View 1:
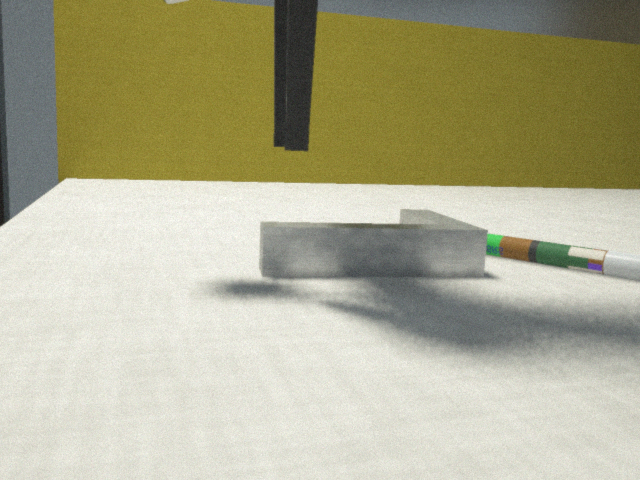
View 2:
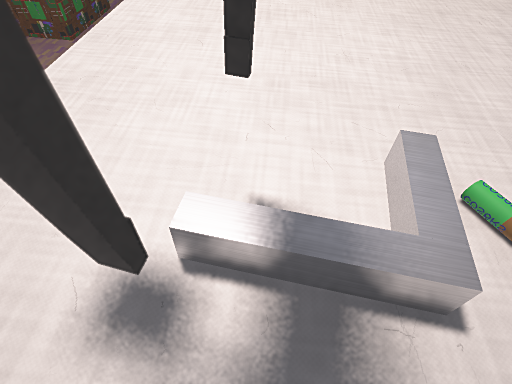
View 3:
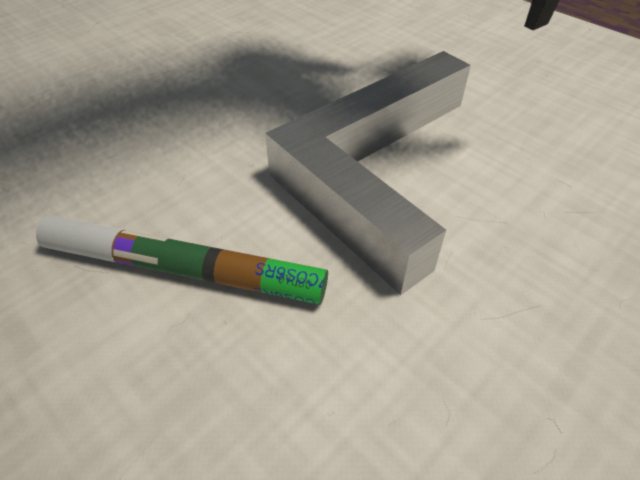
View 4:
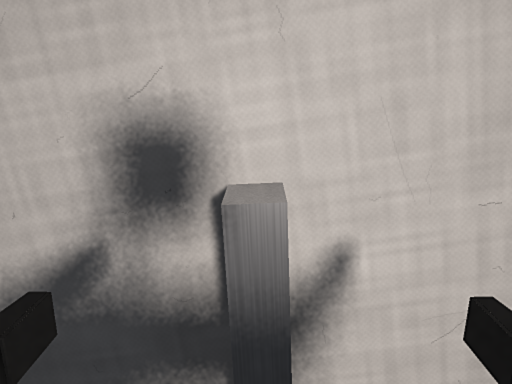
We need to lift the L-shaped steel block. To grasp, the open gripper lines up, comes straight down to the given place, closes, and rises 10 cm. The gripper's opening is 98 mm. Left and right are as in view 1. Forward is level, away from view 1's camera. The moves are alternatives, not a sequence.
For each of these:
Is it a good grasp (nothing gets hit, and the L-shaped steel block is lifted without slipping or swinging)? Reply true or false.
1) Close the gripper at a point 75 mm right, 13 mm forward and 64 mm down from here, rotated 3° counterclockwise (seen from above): true
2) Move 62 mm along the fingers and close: false
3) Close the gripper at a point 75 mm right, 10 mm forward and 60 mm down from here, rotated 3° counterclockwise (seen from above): true
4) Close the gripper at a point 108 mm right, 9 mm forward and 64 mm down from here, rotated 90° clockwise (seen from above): false
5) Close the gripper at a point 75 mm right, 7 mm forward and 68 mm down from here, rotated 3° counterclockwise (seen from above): true
